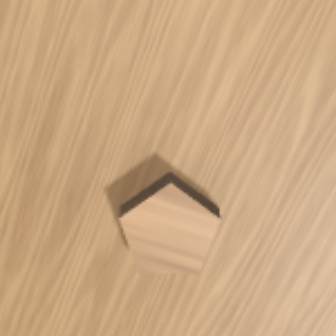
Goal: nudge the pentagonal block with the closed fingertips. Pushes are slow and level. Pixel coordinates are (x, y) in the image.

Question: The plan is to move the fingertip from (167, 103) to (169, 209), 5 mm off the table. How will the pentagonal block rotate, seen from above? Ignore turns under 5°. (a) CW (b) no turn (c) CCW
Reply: b
